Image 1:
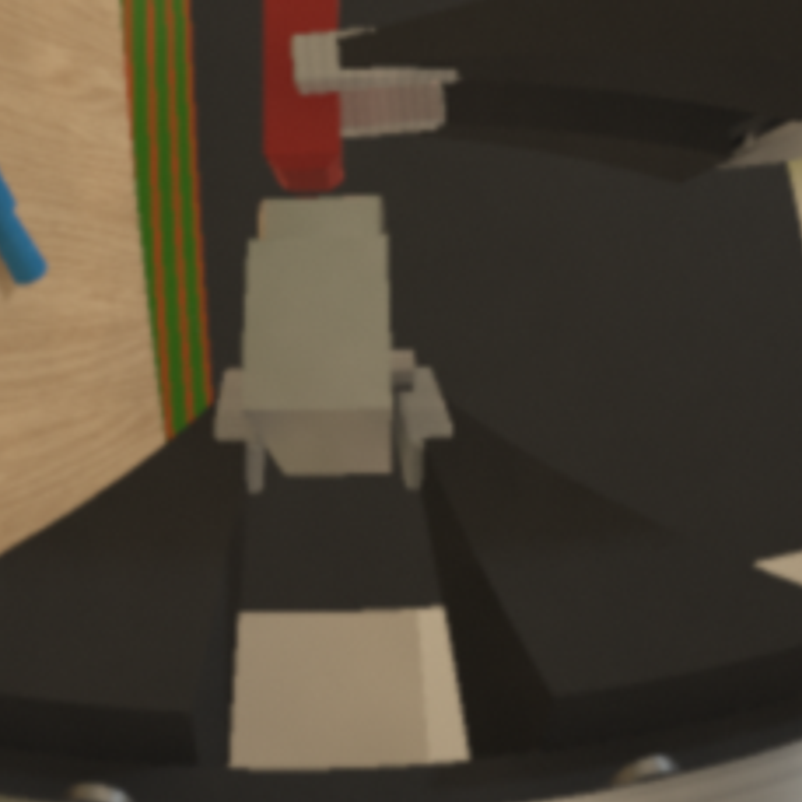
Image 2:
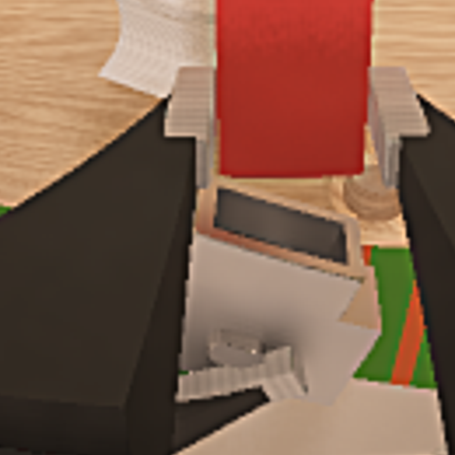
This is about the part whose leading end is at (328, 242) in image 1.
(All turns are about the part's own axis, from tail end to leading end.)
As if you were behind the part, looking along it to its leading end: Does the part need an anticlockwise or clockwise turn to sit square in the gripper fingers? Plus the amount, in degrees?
clockwise, 5.7 deg
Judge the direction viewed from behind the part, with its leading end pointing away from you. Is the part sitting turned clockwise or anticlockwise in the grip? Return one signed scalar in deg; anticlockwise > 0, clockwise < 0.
5.7
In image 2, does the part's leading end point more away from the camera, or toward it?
toward
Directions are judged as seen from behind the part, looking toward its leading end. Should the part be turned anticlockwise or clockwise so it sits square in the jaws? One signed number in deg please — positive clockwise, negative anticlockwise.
5.7
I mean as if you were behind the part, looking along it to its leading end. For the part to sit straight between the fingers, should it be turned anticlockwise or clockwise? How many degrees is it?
clockwise, 5.7 deg
